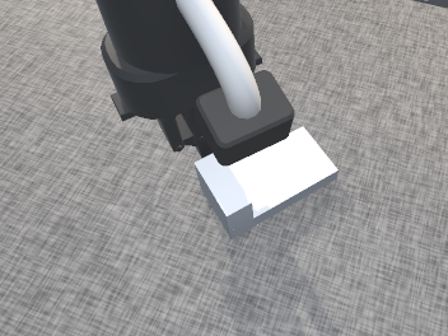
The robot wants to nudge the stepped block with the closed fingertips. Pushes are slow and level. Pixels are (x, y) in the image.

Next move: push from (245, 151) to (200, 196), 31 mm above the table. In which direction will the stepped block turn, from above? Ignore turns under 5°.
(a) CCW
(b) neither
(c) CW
a
